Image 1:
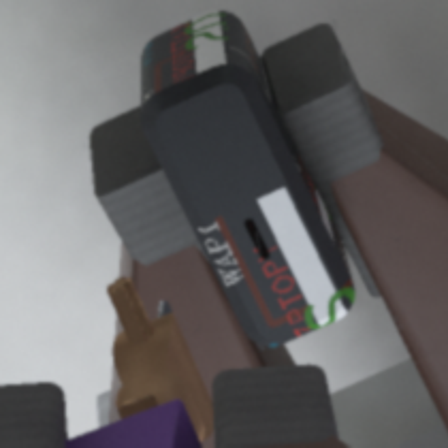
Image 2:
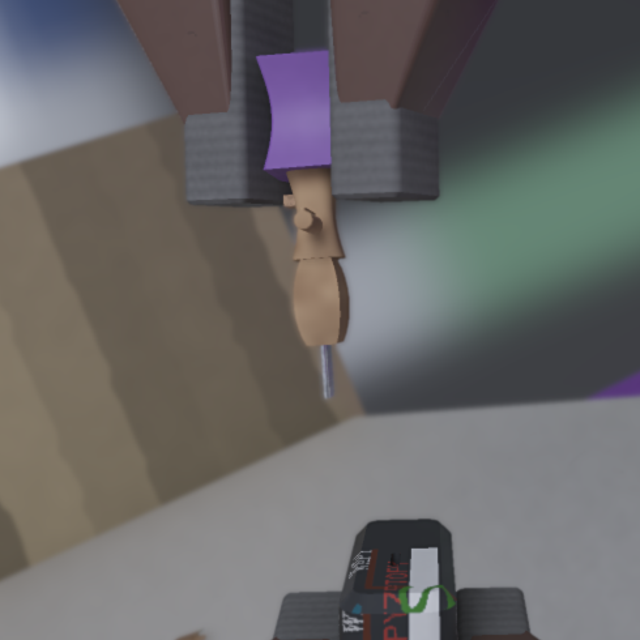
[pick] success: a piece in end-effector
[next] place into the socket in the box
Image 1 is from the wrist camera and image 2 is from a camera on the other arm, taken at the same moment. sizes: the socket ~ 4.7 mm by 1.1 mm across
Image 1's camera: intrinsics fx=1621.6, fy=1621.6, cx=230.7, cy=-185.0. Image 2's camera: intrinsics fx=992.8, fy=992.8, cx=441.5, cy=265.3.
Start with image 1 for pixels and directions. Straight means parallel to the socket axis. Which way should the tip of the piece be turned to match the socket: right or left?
Left
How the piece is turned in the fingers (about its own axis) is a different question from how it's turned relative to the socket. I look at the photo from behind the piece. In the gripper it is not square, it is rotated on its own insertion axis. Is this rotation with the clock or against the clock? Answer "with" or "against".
against
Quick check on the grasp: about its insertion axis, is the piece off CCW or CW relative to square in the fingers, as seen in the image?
CCW
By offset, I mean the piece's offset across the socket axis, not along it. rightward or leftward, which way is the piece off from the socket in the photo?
leftward
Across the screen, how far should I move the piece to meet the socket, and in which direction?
8 mm to the right
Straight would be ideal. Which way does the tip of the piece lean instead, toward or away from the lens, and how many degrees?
Away from the lens, 2.4°
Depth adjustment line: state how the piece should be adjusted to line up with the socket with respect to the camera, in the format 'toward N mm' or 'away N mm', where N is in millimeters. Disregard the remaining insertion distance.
away 2 mm
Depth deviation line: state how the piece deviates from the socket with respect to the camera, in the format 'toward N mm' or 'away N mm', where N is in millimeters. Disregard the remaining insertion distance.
toward 2 mm
